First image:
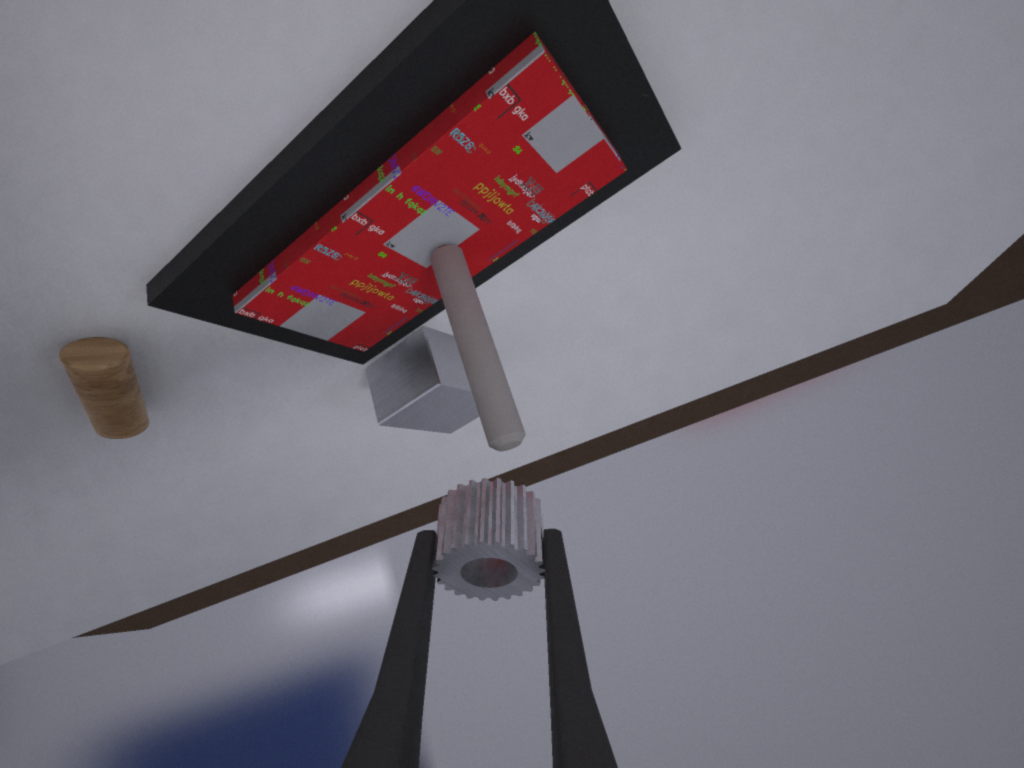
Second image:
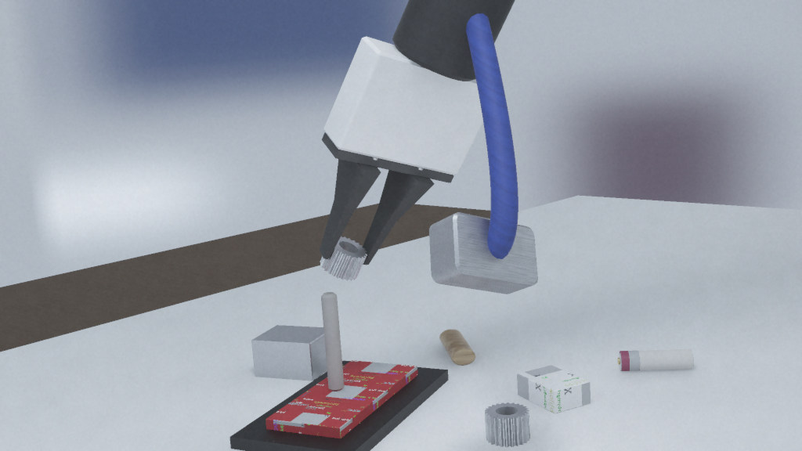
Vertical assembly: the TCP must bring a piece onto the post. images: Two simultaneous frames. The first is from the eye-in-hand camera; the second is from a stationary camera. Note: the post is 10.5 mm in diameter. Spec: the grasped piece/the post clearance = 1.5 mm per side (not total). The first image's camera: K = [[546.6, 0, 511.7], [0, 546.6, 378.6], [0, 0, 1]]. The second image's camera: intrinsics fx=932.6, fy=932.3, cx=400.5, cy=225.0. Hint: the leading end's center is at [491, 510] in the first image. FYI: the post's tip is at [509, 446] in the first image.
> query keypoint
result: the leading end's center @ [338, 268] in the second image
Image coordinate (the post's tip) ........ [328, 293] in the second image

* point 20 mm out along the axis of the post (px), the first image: [533, 518]
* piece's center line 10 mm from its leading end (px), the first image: [489, 544]
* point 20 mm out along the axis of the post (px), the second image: [326, 263]
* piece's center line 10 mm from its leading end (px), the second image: [344, 256]
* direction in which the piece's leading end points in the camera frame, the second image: [-0.40, 0.84, 0.37]
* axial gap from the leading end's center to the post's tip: 14.4 mm
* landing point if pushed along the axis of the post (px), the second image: [340, 290]
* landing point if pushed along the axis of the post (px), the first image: [475, 458]
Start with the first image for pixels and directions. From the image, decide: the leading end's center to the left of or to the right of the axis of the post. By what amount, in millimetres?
9.6 mm left
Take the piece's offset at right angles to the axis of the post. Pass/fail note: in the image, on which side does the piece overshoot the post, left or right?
Left
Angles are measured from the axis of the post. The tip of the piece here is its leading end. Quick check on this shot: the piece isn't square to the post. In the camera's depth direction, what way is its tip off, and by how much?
Away from the camera, 27°
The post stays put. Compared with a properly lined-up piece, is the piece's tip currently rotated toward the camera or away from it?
The tip is rotated 27° away from the camera.
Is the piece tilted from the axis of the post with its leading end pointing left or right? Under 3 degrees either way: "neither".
right
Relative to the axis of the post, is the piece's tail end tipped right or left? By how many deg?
15 degrees left
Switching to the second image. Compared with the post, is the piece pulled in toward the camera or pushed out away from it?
Pushed out
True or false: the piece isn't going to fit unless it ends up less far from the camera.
True
